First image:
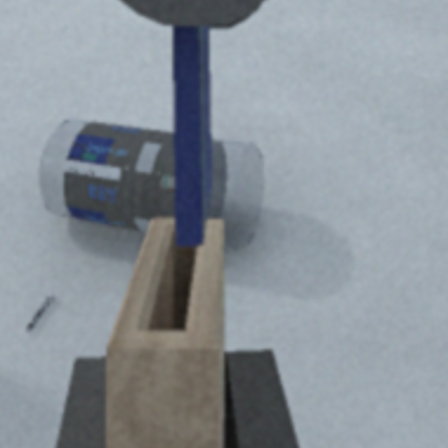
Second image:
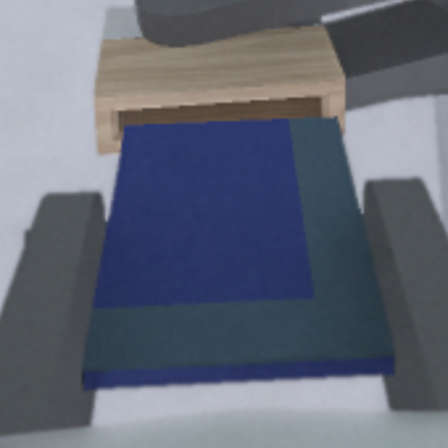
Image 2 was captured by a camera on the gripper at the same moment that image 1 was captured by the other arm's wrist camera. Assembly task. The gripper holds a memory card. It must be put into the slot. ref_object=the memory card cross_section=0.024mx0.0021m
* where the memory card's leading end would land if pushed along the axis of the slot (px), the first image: (197, 270)
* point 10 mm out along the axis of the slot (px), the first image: (176, 157)

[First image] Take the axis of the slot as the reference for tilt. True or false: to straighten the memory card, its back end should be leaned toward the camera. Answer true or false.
true
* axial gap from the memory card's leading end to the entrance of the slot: 5 mm
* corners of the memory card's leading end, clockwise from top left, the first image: (192, 184), (212, 184), (203, 247), (175, 247)
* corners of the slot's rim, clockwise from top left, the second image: (116, 113), (324, 98), (324, 120), (117, 136)
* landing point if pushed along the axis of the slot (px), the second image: (228, 102)
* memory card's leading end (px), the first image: (197, 210)
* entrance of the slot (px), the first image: (177, 266)

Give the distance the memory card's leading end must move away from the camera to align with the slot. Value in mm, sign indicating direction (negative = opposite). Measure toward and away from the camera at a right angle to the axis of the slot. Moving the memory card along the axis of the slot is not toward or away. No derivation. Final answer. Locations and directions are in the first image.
1

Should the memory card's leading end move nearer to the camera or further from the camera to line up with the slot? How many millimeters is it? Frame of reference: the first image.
further, 1 mm
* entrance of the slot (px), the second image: (221, 117)

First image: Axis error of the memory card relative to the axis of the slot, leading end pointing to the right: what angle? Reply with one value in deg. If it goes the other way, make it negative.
0.5
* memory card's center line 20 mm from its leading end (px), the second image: (236, 258)
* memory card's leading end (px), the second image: (231, 128)

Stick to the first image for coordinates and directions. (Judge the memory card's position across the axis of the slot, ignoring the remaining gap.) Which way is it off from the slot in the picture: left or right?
Right

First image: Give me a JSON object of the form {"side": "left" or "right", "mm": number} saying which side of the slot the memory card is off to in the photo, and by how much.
{"side": "right", "mm": 2}
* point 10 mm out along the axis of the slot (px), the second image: (227, 168)

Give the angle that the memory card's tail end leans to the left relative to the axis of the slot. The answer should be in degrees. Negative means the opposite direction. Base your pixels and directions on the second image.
3.5

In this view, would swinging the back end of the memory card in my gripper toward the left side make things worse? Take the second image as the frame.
Yes
